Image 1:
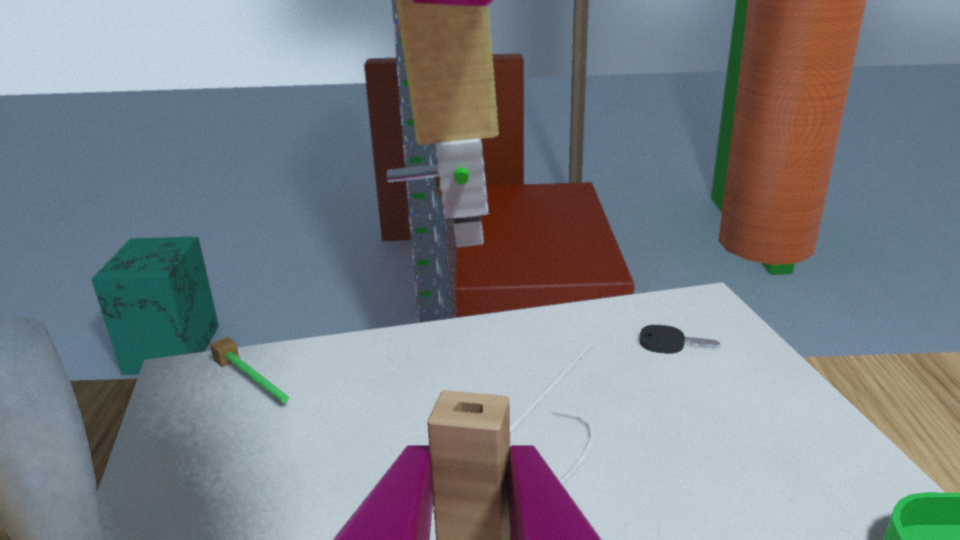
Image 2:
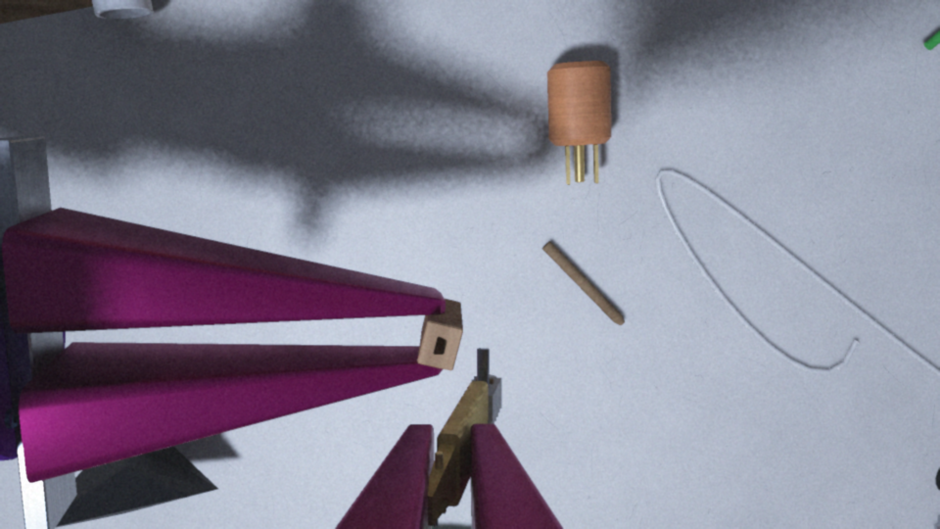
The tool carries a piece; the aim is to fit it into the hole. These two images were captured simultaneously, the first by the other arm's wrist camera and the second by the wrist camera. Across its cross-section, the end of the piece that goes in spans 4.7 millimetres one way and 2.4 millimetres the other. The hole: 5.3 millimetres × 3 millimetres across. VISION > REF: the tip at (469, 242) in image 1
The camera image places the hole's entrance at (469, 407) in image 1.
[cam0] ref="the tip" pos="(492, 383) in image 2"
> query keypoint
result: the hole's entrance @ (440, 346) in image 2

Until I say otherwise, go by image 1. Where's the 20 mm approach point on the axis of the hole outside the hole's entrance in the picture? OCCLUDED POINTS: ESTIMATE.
(464, 302)

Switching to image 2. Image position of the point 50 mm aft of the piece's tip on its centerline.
(450, 465)

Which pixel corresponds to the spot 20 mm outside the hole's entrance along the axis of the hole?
(439, 370)

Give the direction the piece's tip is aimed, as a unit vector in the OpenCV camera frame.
[0.17, -0.12, 0.98]

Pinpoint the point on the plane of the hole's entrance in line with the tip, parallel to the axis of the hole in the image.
(486, 350)

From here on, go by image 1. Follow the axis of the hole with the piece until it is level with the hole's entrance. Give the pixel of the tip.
(474, 369)

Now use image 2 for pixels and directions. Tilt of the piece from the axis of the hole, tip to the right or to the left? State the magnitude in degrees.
right, 12°

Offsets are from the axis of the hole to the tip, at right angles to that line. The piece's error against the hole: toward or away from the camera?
Away

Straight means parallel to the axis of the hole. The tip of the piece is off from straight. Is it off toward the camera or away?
away

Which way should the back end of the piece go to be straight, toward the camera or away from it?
Away from the camera, by 5°.

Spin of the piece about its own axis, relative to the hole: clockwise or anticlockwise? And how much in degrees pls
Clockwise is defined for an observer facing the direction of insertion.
anticlockwise, 14°

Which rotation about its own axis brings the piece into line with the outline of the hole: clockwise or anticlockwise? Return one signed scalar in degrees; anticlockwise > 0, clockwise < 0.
-14

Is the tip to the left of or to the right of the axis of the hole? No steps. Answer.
right

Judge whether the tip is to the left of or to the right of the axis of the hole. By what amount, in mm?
right, 13 mm

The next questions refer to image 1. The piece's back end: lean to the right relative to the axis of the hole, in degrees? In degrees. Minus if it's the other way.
-4

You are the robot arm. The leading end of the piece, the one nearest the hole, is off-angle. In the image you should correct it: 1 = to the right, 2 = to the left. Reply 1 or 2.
2

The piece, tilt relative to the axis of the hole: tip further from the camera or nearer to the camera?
further
